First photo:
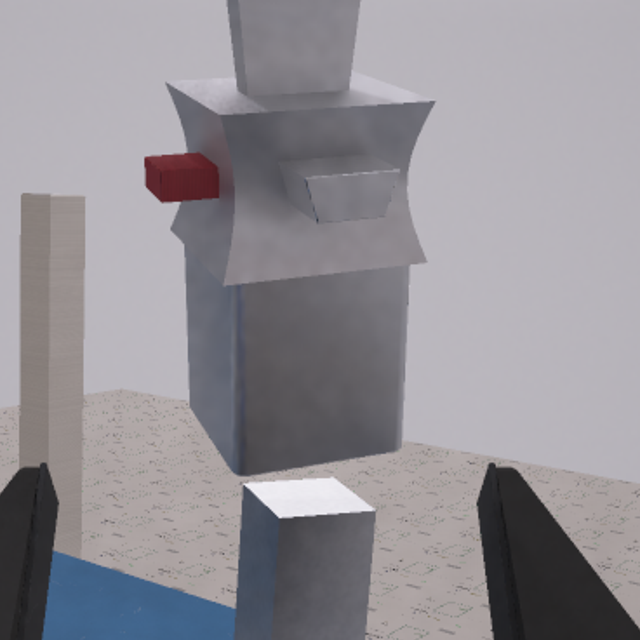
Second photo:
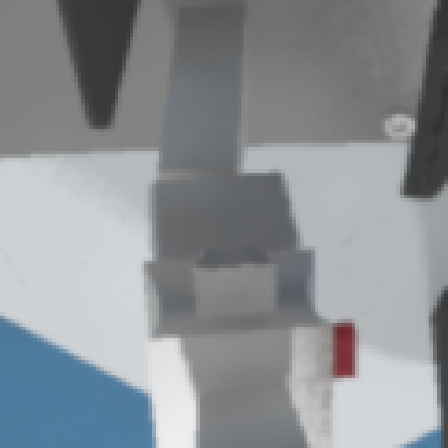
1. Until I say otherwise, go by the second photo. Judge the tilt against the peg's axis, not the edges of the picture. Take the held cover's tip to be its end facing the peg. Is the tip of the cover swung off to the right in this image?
No.

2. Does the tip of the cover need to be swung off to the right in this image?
Yes.

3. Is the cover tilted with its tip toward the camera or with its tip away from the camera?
It's tilted 9.2° with its tip away from the camera.

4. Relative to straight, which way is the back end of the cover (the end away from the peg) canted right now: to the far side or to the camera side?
Camera side

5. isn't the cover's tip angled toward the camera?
no

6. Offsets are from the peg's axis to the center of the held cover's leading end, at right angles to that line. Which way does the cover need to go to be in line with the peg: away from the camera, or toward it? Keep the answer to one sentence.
It needs to go away from the camera.

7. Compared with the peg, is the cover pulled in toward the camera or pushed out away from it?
Pulled in

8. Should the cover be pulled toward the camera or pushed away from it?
pushed

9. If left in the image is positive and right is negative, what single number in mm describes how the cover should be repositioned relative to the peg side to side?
+3.1 mm

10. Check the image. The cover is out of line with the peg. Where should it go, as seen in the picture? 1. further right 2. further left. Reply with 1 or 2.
2
